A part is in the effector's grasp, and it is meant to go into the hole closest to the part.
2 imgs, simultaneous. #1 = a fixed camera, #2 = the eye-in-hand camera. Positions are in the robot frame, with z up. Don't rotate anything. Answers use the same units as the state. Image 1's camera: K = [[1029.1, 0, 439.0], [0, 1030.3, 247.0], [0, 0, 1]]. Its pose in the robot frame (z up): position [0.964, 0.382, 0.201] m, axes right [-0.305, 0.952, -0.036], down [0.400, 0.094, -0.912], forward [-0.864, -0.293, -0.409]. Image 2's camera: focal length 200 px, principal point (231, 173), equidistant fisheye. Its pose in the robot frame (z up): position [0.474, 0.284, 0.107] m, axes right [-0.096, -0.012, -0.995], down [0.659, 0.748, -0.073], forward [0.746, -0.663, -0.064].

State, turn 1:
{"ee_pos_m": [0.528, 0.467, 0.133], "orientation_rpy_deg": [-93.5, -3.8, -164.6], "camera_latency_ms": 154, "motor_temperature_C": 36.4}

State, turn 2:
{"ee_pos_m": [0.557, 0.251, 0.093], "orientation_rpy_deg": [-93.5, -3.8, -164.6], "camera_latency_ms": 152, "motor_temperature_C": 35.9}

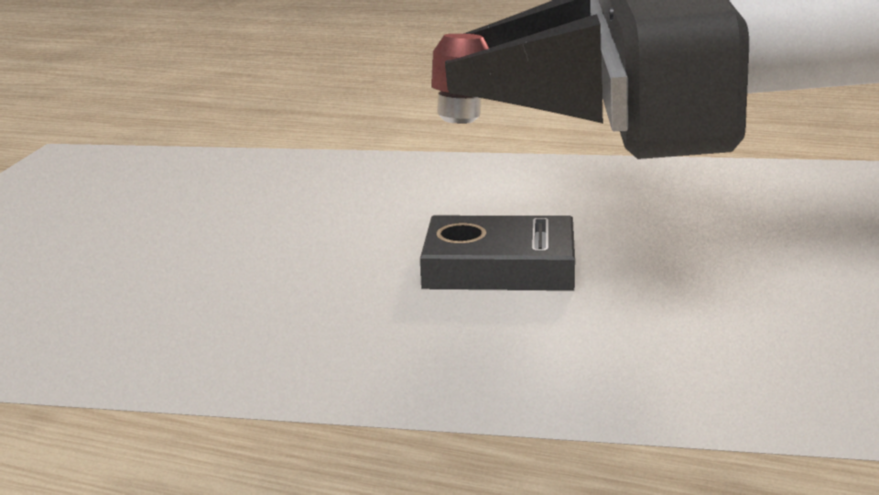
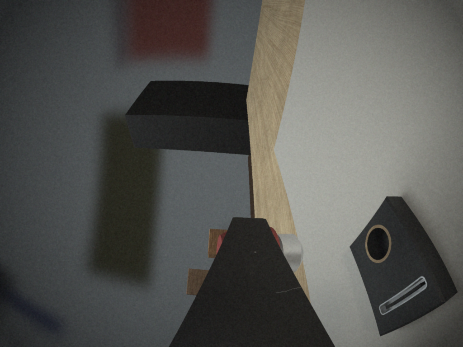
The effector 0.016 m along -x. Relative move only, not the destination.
[-0.016, 0.000, 0.000]

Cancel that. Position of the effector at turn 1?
[0.528, 0.467, 0.133]
